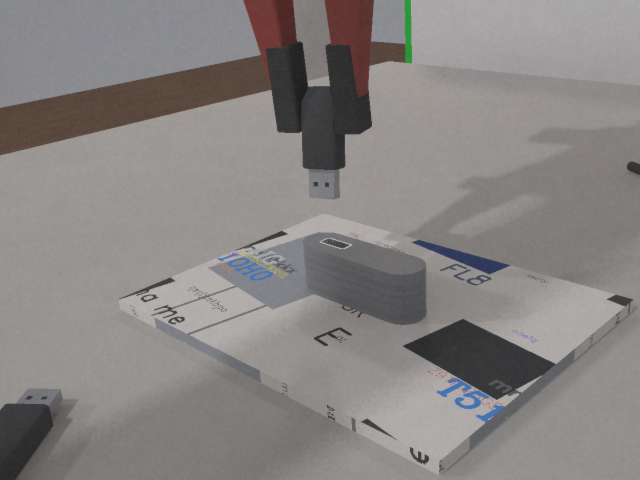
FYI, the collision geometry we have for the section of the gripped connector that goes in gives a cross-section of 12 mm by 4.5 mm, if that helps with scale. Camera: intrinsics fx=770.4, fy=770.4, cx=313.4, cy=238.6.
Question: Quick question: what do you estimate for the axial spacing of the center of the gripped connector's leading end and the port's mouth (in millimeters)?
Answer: 18.5
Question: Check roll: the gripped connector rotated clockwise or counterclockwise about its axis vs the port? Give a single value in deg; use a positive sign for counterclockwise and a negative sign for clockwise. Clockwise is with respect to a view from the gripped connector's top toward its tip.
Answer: 13.8
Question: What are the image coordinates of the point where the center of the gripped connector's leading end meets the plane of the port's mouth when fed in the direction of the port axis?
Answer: (327, 240)
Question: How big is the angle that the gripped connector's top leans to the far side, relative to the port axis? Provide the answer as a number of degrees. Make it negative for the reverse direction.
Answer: 9.9
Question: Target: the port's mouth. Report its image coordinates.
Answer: (335, 243)
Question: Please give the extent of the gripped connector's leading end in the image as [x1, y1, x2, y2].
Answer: [308, 196, 340, 199]
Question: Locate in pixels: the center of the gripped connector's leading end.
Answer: (324, 197)
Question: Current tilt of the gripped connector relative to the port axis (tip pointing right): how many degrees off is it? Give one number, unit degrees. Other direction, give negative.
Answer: -2.6
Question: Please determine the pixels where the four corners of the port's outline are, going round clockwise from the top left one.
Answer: (320, 241), (328, 238), (350, 245), (342, 248)
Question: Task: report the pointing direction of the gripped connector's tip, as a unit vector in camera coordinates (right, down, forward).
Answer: [0.02, 0.98, 0.21]
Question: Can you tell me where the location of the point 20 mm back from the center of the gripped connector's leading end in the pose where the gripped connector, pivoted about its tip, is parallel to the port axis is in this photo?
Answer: (321, 149)
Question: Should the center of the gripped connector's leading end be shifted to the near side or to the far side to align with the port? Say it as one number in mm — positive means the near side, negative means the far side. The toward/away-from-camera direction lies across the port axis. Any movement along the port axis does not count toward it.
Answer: 4.3
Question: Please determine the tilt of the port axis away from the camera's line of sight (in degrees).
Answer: 67.4
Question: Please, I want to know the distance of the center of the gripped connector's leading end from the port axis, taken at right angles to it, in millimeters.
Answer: 5.4
